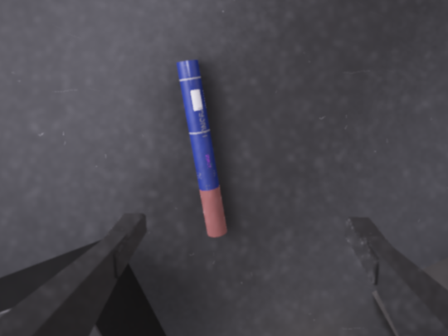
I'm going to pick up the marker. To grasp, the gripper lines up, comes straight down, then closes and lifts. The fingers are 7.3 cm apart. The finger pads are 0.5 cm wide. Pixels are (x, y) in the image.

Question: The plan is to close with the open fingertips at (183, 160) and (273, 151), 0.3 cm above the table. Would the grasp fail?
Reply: No.
